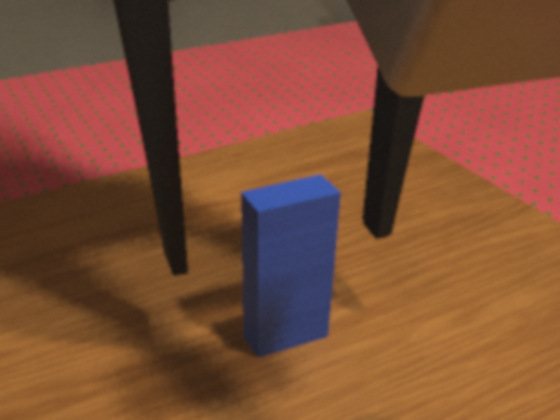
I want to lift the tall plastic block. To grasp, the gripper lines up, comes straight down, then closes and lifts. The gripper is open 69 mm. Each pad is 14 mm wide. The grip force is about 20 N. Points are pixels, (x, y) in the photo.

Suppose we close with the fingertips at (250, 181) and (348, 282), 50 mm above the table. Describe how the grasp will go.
It's held firmly, and lifts cleanly.
